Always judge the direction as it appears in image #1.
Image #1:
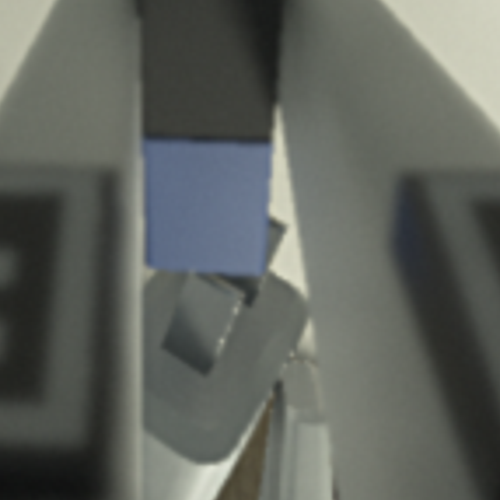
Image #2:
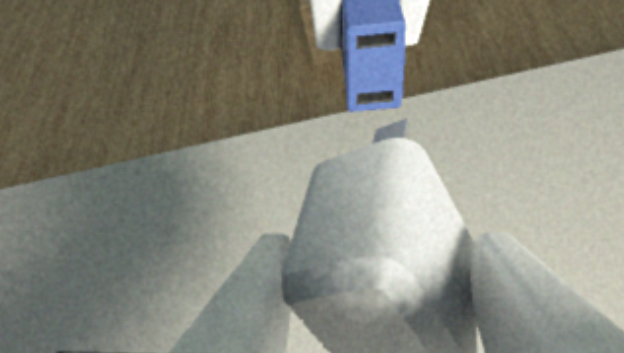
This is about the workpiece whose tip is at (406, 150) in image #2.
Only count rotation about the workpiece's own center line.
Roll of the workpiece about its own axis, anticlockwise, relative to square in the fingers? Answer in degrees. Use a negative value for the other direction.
-28
